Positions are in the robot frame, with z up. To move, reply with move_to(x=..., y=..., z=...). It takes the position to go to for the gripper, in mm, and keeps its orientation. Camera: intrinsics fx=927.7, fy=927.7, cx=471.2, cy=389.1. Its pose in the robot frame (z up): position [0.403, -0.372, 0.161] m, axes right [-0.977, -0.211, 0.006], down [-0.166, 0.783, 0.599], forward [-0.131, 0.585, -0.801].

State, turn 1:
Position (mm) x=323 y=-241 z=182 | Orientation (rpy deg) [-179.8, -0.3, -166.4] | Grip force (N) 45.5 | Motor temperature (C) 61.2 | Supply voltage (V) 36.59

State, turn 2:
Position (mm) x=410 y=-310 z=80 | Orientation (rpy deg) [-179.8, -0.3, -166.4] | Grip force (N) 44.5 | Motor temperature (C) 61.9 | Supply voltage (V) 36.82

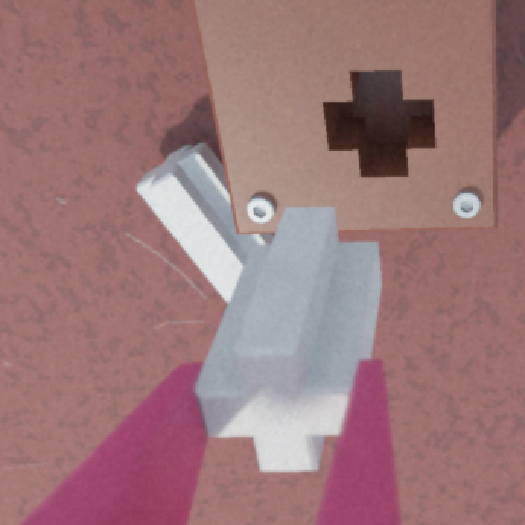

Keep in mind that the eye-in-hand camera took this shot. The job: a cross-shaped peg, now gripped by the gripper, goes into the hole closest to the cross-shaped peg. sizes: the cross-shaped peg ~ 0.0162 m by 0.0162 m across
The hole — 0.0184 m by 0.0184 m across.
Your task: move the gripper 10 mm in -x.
move_to(x=400, y=-310, z=80)
